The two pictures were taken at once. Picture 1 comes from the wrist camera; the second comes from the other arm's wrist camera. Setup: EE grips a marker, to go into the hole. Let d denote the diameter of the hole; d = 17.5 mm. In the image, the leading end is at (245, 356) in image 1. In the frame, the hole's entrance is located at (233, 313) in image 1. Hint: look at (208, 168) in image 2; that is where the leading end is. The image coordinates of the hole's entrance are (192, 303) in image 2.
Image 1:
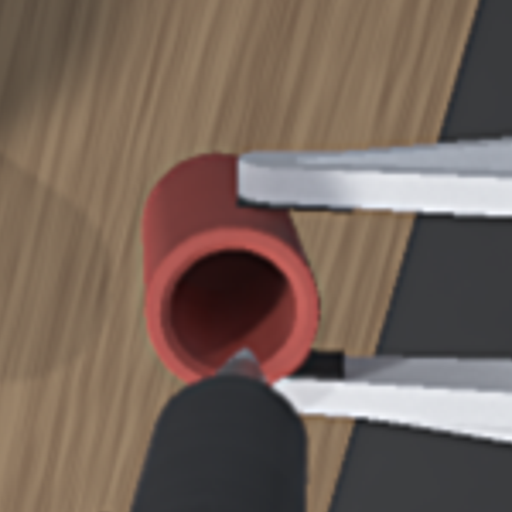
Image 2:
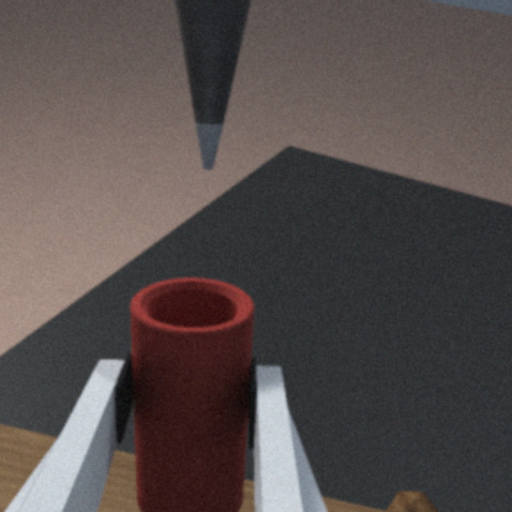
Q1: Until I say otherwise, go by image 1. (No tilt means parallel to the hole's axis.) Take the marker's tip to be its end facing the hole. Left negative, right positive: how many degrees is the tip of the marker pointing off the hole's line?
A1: 7°
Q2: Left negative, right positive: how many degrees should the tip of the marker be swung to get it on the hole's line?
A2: -7°
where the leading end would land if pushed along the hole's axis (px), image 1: (233, 295)
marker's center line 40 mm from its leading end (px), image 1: (224, 480)
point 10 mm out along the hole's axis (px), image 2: (193, 254)
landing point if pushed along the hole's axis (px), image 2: (205, 303)
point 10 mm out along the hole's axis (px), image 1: (238, 335)
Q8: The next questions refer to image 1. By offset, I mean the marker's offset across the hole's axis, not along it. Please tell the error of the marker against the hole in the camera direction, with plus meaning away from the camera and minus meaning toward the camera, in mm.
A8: -2.4 mm
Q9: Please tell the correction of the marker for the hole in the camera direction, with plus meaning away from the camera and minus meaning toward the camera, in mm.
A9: +2.4 mm
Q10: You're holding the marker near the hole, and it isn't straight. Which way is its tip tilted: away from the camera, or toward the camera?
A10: away
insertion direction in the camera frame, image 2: [-0.03, 0.87, 0.50]
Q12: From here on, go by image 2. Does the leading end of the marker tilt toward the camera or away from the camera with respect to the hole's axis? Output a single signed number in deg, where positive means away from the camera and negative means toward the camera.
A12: -7
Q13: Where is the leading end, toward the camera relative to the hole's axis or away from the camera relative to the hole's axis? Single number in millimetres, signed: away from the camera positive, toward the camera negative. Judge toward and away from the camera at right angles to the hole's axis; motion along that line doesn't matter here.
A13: 0.0
